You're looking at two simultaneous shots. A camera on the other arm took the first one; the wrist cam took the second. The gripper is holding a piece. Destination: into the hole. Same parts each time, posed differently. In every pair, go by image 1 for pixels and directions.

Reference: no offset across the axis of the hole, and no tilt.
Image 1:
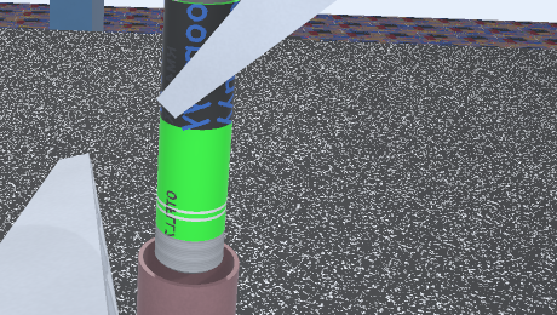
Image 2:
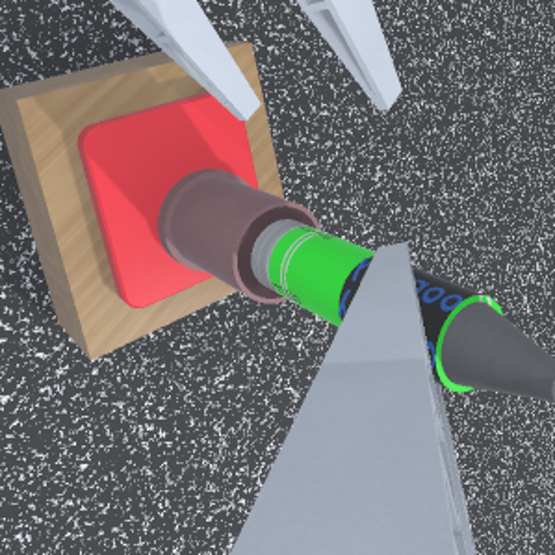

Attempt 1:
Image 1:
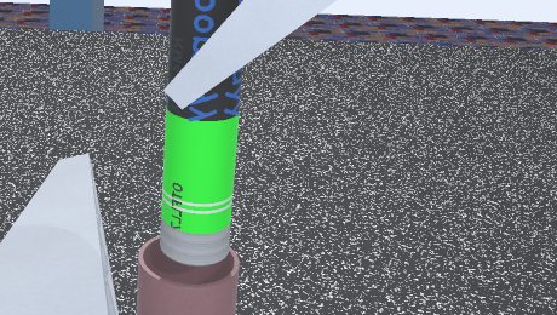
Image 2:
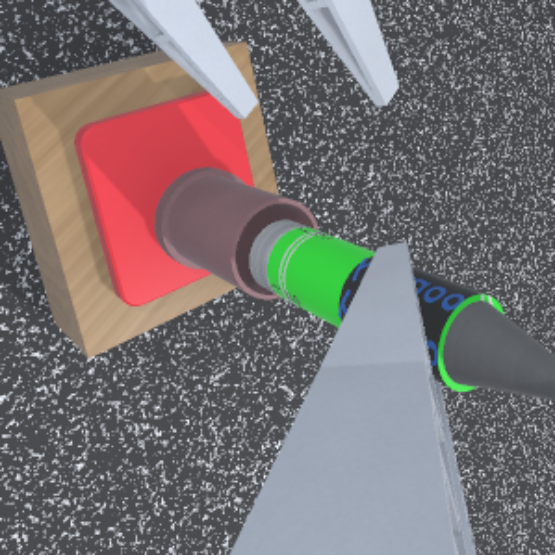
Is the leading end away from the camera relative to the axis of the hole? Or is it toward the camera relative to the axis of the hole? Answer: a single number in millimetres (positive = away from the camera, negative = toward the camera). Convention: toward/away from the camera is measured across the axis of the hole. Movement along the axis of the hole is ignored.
0
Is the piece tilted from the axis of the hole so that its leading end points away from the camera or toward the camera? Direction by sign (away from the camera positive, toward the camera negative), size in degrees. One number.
-0.1
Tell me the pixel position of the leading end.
[194, 249]
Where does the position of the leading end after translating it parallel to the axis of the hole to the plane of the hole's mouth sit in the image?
[193, 259]

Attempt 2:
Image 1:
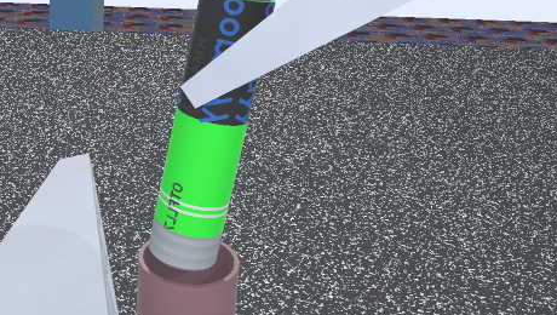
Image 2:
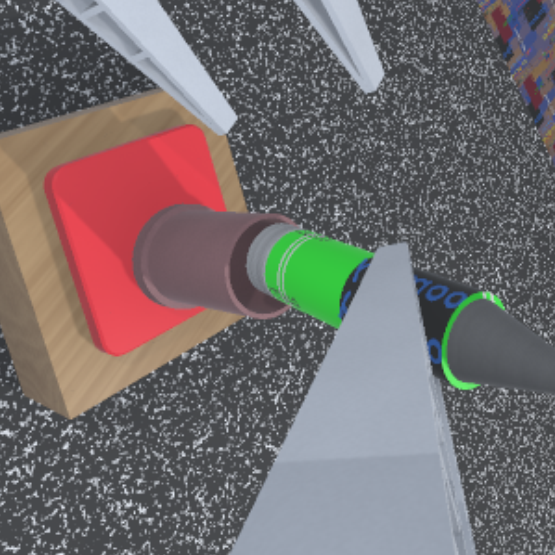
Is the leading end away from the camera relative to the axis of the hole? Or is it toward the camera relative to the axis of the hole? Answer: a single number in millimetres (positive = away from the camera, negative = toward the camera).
-1
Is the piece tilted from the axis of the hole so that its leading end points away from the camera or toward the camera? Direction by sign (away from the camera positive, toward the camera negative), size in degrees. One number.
-4.3
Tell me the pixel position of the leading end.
[181, 254]
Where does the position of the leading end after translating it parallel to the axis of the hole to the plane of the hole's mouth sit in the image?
[181, 260]

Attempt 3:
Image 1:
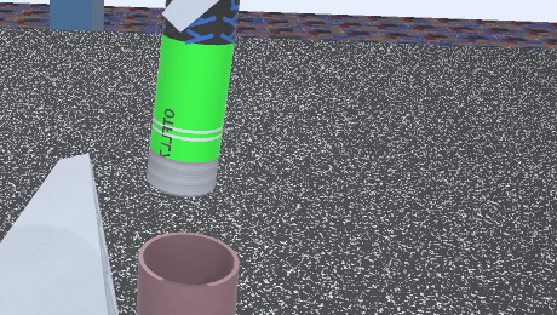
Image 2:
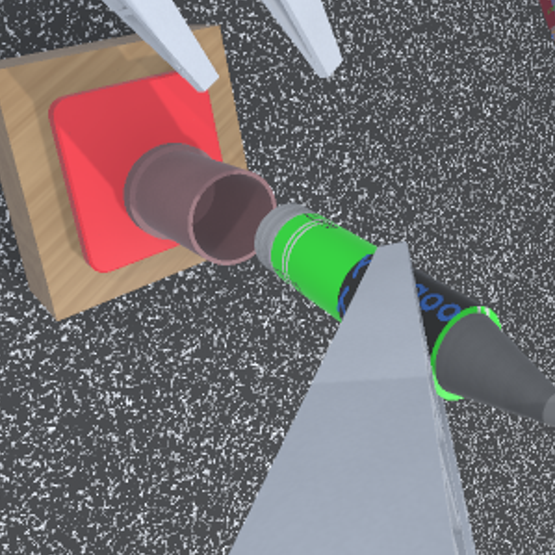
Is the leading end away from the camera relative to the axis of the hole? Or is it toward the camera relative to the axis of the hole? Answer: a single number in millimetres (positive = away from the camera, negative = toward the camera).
+4
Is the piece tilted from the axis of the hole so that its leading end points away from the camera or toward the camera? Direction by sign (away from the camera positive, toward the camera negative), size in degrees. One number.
-3.5
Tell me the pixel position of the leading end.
[180, 184]
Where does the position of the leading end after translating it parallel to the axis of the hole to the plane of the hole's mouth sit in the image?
[177, 249]

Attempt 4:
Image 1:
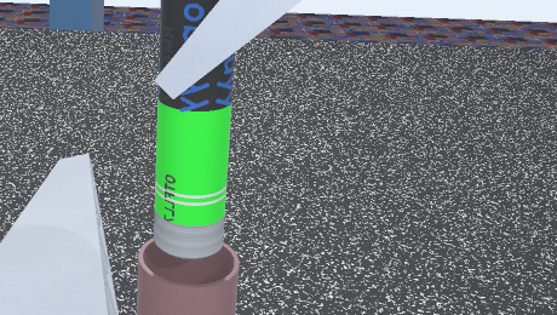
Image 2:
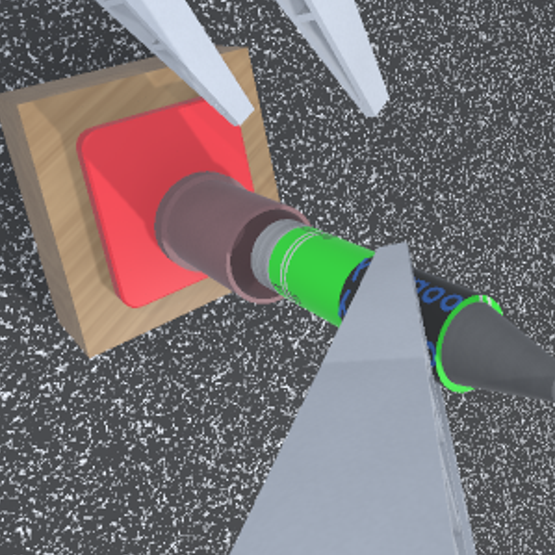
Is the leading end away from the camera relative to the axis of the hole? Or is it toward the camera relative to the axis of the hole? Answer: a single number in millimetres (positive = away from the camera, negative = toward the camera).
-2
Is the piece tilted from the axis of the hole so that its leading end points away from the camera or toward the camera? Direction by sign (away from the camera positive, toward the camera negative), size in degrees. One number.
0.0
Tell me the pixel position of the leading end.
[188, 242]
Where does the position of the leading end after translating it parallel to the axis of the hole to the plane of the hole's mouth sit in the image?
[187, 262]
